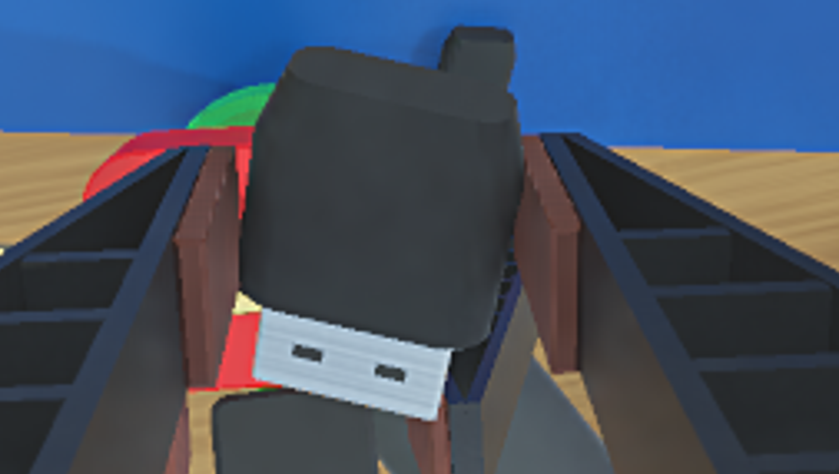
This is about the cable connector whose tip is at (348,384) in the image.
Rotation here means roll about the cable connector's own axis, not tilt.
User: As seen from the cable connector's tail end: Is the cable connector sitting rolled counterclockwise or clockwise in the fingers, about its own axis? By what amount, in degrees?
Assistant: clockwise, 12°

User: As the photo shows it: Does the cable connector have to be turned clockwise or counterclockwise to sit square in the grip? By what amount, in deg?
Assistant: counterclockwise, 12°

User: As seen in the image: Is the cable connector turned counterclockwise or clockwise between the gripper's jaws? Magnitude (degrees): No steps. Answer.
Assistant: clockwise, 12°
